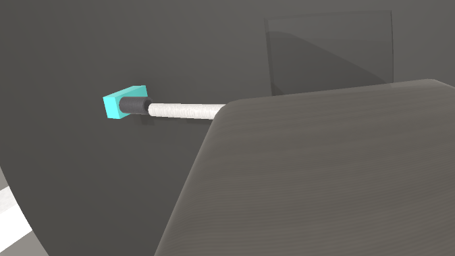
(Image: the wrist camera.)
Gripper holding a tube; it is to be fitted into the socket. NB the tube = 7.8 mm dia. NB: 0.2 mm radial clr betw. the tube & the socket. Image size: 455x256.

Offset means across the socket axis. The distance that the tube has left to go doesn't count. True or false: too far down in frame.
True

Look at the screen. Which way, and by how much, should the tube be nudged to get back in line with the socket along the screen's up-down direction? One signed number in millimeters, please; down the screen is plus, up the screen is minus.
-2 mm

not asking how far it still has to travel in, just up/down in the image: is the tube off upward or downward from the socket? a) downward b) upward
a

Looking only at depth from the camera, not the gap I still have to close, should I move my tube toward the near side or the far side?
Toward the far side.

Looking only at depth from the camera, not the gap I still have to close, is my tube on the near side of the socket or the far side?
It's on the near side.
